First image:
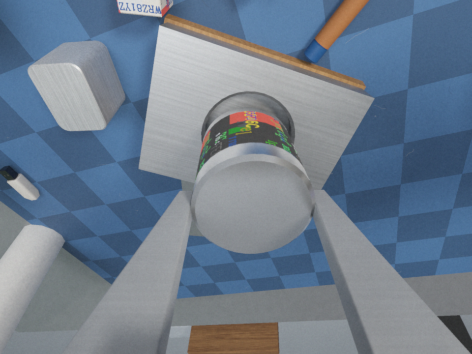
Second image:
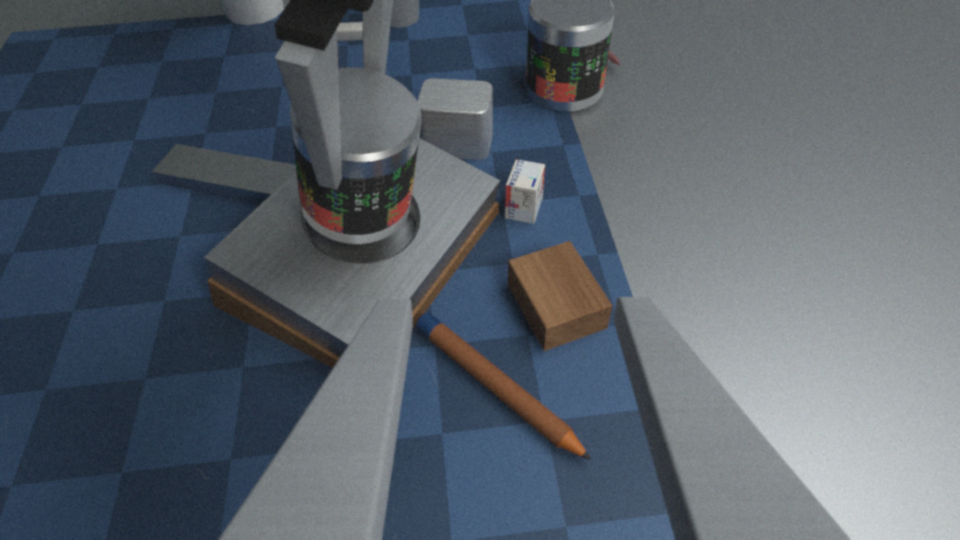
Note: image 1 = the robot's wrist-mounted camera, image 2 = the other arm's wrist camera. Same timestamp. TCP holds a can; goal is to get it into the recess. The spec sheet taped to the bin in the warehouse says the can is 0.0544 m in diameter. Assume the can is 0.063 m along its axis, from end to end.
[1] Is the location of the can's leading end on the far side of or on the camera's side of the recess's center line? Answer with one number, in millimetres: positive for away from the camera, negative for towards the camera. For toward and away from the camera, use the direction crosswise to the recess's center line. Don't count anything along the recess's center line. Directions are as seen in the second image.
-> 2

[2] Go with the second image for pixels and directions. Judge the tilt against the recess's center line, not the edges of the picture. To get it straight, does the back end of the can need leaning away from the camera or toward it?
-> Away from the camera

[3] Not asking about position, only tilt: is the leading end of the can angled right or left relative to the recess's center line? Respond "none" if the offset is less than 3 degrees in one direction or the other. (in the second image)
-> none
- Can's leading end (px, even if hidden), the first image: [246, 148]
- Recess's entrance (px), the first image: [248, 138]
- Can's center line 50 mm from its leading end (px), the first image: [251, 195]
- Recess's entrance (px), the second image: [361, 215]
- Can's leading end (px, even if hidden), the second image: [356, 201]
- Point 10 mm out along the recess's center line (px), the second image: [361, 202]
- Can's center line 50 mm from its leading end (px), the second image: [356, 130]
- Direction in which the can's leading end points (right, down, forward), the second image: [-0.17, 0.53, 0.83]
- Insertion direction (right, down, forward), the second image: [-0.14, 0.55, 0.82]
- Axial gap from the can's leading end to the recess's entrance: 9 mm
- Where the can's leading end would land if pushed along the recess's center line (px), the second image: [356, 211]
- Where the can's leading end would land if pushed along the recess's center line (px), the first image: [245, 142]
